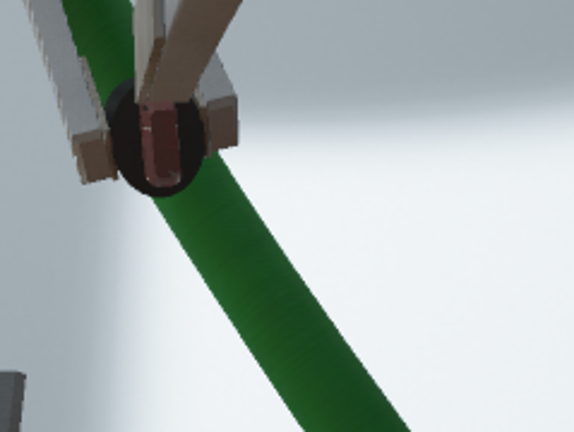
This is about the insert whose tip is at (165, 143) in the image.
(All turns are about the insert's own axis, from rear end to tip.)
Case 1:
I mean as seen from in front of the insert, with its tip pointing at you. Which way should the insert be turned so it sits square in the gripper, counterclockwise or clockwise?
Counterclockwise
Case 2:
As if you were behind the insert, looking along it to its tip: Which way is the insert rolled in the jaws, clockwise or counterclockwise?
Counterclockwise
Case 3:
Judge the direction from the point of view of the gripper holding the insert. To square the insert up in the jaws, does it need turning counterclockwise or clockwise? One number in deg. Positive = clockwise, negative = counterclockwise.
9
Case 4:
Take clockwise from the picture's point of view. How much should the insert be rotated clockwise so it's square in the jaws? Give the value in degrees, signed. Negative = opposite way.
-9
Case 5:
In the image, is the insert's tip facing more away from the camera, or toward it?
Toward
